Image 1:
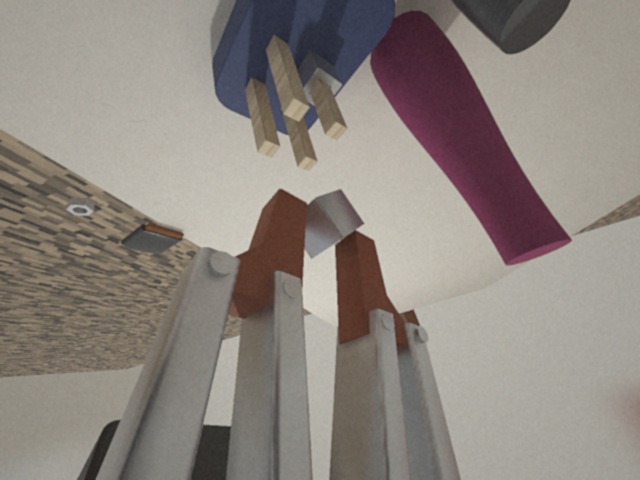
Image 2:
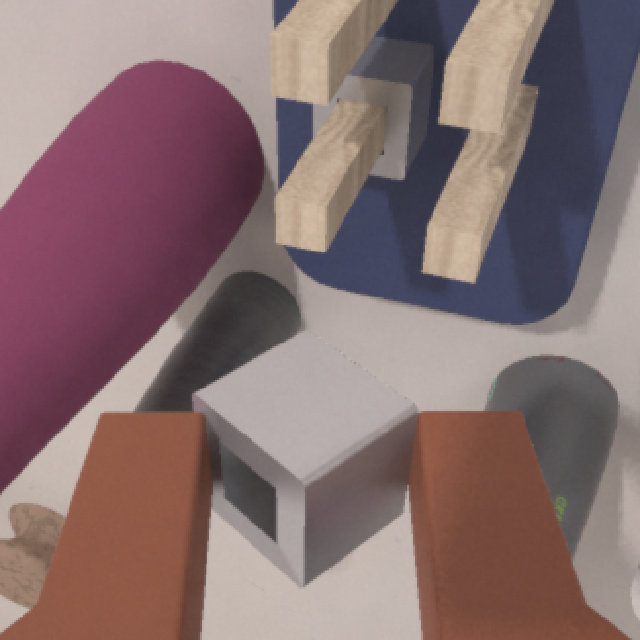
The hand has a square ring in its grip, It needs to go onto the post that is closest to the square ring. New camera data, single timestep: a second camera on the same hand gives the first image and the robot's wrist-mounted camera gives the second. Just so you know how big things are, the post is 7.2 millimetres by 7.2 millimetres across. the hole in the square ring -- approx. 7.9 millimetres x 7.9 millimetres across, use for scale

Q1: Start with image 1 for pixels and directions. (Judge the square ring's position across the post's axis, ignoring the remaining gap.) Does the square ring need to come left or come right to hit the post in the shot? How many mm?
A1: Right, 3.6 mm
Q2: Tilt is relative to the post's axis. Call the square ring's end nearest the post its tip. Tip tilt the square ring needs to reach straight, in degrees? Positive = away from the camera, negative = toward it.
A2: +23°
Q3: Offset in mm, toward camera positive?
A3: -4.9 mm
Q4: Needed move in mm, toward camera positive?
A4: 4.9 mm
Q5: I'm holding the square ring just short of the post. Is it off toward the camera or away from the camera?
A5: It's off away from the camera.
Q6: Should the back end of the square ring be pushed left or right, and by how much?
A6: Left, 17°
